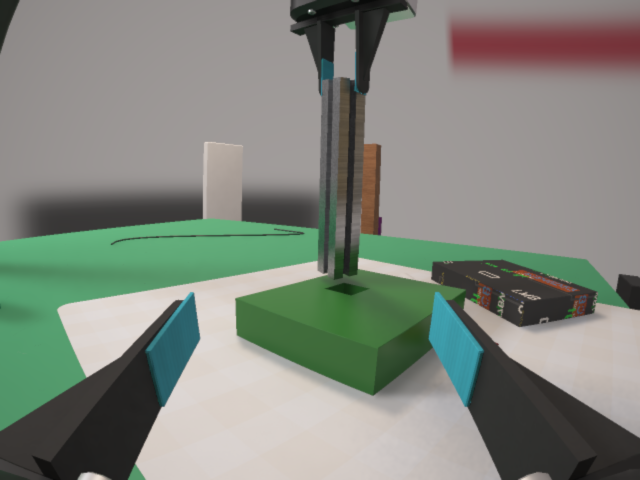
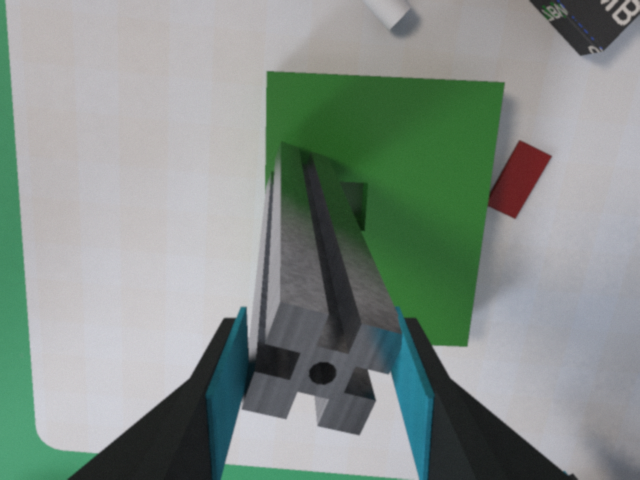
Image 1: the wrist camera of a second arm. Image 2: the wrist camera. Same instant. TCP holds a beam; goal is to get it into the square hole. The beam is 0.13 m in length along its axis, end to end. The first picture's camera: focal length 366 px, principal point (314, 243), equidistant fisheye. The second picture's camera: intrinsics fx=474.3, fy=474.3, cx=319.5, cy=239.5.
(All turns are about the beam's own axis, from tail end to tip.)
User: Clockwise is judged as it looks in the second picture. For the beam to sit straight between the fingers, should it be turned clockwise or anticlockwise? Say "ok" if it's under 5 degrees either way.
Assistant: anticlockwise
